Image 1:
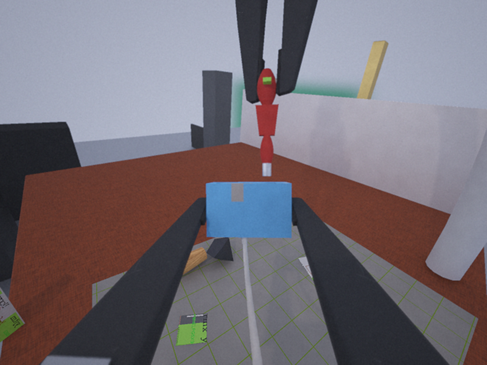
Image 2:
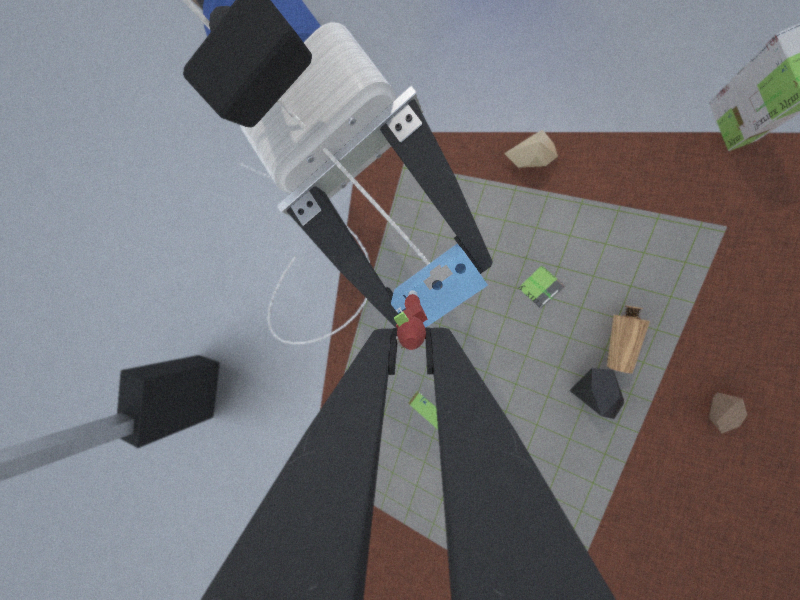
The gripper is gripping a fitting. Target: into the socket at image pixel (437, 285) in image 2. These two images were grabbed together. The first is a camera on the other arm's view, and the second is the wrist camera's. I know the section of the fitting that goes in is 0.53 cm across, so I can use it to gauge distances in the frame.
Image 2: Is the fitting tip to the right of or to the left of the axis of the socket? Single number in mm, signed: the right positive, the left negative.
-14
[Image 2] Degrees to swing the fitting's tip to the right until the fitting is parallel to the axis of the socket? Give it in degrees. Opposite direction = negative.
0
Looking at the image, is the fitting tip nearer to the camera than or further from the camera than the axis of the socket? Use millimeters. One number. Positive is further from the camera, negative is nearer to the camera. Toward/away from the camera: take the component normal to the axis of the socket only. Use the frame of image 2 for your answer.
3
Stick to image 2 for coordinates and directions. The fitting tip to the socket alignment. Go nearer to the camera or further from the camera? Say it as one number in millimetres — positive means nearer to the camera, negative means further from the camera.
3
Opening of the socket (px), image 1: [244, 182]
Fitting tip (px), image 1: [266, 176]
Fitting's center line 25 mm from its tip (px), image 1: [266, 134]
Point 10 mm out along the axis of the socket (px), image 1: [244, 167]
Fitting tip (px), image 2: [412, 294]
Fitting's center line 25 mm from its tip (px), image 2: [412, 310]
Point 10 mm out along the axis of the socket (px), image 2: [438, 289]
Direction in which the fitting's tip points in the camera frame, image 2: [0.05, -0.31, 0.95]
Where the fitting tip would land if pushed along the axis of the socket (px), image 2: [412, 292]
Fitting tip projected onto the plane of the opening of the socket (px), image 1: [266, 183]
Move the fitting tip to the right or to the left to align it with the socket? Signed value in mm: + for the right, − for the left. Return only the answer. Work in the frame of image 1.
-14
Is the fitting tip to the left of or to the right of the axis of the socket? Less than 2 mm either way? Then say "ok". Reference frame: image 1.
Right
